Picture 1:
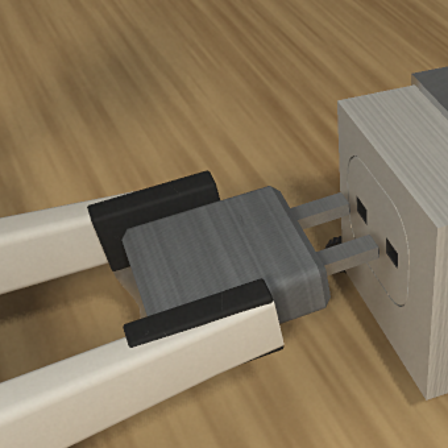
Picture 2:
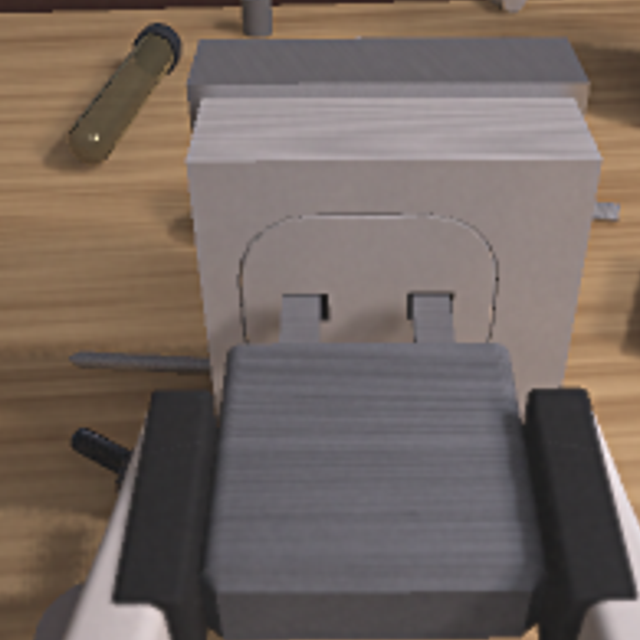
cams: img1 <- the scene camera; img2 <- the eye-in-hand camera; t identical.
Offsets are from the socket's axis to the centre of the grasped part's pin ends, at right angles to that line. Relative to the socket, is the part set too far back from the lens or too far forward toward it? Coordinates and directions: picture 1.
Too far forward toward the lens, 2.1 mm.
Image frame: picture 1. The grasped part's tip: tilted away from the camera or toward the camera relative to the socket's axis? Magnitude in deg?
Toward, 4°
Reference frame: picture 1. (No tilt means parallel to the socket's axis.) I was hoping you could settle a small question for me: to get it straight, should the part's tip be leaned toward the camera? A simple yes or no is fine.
No
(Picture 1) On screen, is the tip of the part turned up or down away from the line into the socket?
up
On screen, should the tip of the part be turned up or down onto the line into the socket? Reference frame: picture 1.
down
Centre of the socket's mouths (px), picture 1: [376, 231]
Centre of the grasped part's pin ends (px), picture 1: [360, 223]
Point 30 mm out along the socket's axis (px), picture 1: [279, 256]
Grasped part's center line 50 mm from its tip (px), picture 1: [192, 278]
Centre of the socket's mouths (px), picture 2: [368, 307]
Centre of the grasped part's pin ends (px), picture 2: [366, 303]
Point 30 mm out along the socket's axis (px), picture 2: [372, 413]
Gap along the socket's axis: 4.8 mm
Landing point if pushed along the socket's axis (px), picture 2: [365, 288]
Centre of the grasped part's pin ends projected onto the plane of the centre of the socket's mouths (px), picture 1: [375, 219]
